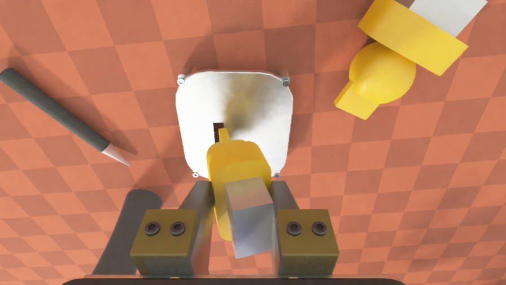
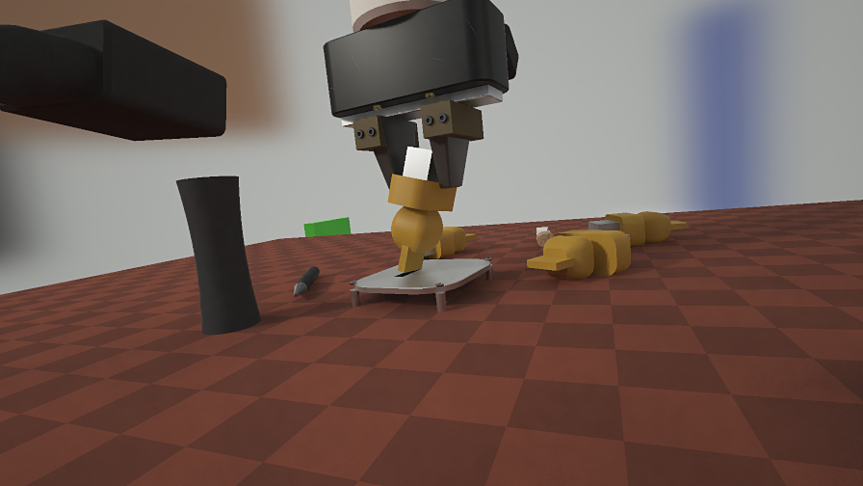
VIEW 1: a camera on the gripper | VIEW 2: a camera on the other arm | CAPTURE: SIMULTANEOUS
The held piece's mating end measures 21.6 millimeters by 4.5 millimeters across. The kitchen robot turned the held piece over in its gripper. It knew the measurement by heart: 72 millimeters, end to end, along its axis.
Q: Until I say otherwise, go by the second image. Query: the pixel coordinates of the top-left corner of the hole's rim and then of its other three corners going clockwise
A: x=395, y=276, x=414, y=268, x=420, y=268, x=402, y=276
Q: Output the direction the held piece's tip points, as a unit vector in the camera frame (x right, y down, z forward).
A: [-0.18, 0.97, 0.15]
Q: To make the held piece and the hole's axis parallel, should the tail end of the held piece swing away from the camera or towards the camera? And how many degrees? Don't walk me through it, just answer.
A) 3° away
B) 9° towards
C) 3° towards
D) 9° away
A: A
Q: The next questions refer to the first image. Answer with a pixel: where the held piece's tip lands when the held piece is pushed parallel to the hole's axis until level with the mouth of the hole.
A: x=223, y=140
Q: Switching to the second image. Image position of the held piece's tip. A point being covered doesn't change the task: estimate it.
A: x=410, y=269
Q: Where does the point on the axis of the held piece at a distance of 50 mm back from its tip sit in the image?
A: x=424, y=188
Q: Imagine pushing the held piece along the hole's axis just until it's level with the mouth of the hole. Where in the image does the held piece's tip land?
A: x=410, y=273
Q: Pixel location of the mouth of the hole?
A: x=408, y=272
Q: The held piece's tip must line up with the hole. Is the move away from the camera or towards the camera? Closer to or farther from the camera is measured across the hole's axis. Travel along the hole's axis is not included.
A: Away
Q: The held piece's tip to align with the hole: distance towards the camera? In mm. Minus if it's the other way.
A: -2.9
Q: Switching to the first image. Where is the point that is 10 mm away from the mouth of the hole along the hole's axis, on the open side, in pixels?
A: x=217, y=148
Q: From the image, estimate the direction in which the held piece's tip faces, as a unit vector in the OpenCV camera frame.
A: [-0.26, -0.50, 0.82]
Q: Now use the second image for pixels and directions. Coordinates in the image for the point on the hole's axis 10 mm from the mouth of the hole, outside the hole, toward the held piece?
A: x=406, y=256
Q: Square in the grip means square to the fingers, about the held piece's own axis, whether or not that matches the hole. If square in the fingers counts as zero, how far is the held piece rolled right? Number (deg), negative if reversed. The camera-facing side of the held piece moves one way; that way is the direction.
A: 1
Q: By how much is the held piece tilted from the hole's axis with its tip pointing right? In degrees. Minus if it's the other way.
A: -16
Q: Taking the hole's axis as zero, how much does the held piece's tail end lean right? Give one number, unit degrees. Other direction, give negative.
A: 16
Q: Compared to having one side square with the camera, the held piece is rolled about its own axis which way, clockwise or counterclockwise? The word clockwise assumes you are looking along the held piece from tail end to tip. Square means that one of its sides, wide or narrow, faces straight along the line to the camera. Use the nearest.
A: Clockwise
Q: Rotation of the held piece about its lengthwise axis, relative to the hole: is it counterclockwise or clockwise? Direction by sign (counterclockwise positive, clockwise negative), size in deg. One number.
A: 1
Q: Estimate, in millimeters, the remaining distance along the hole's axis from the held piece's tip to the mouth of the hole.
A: 2.0 mm
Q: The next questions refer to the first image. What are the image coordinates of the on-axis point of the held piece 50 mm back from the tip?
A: x=241, y=196
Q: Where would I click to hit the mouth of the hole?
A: x=219, y=138
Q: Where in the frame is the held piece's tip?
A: x=223, y=142
